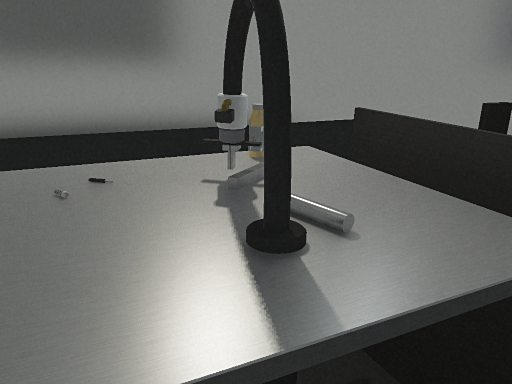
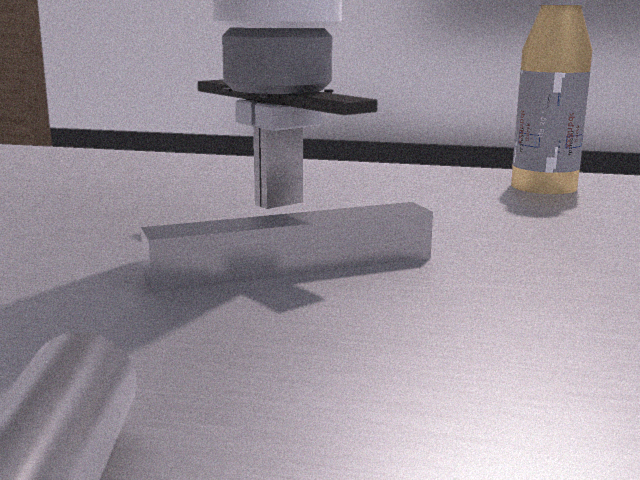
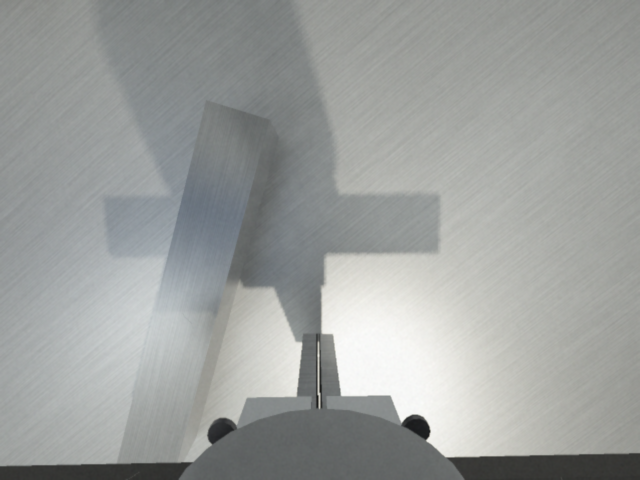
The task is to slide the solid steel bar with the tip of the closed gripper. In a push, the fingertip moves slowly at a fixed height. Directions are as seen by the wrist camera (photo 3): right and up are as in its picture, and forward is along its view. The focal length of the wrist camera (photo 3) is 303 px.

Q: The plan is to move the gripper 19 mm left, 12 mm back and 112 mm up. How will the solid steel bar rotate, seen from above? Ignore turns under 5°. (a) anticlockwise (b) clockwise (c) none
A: c
